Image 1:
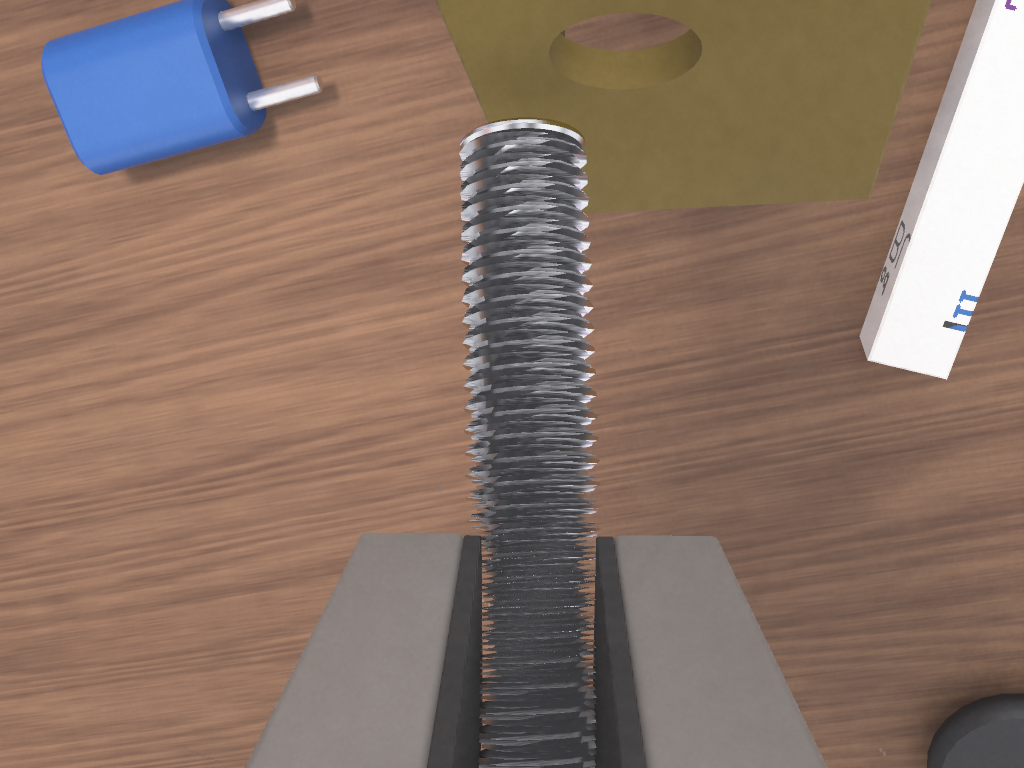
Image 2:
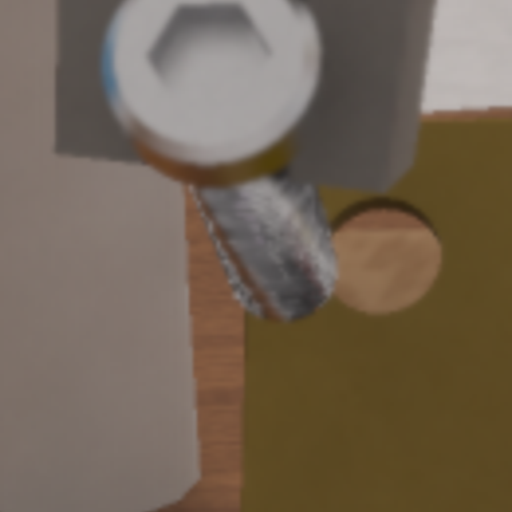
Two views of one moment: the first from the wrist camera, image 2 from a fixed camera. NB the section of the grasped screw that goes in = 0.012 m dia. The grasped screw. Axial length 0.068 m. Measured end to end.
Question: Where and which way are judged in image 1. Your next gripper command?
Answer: Tilt the grasped screw's tail end 2.1° left and 3.2° toward the camera, pivoting on its tip. Shift the grasped screw 9.3 mm right and 5.0 mm toward the camera. Then slide it straight in.
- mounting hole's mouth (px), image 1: (625, 53)
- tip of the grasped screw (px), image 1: (522, 140)
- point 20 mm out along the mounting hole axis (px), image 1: (627, 266)
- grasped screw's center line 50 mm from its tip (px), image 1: (539, 699)
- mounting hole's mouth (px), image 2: (379, 254)
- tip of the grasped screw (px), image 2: (284, 271)
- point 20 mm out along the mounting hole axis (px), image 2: (362, 190)
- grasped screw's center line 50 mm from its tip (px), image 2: (232, 123)
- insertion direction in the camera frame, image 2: [0.17, 0.41, 0.89]
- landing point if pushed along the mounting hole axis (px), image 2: (290, 289)
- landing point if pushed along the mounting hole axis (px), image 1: (523, 81)

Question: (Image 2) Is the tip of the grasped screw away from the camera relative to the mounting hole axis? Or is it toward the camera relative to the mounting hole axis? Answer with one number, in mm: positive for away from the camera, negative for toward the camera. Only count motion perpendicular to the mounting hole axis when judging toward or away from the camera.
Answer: -0.8

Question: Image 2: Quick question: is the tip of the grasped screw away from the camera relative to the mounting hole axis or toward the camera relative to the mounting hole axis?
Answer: toward

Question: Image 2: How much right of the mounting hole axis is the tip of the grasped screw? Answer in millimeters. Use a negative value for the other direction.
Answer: -10.5

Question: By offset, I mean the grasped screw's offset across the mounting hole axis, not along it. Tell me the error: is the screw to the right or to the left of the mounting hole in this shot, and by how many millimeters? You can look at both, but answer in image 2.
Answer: To the left, 10.5 millimeters
